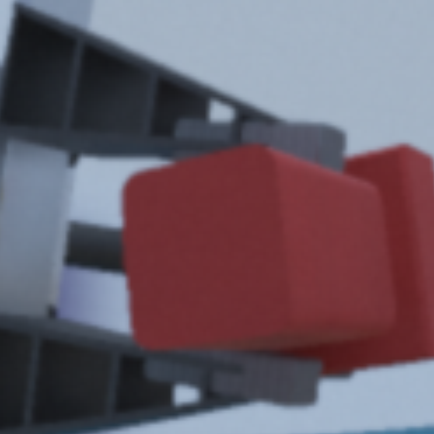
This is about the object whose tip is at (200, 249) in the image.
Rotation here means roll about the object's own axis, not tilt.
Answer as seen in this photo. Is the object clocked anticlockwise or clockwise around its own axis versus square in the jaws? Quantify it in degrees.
Anticlockwise, 14°
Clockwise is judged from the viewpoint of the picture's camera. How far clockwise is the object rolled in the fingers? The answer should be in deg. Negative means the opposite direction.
-14
